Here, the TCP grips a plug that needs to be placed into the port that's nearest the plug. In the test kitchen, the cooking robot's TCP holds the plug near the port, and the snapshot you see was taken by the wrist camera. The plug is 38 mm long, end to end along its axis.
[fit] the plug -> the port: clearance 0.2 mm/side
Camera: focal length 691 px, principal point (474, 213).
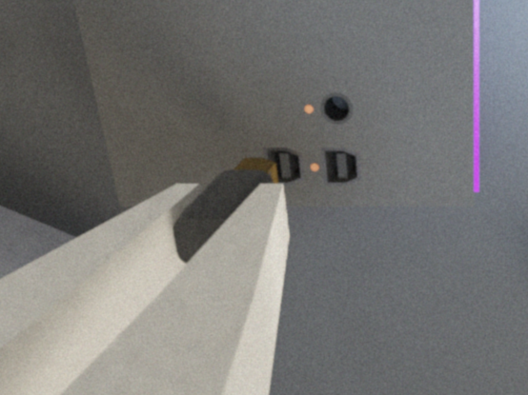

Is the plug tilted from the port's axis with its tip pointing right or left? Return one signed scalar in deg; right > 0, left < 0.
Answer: 0
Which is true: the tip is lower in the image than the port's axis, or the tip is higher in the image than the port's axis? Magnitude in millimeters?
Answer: 1 mm higher
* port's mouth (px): (284, 166)
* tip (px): (262, 173)
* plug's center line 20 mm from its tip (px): (235, 205)
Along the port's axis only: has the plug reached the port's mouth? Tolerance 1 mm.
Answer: no
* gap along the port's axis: 8 mm
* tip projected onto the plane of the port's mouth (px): (271, 161)
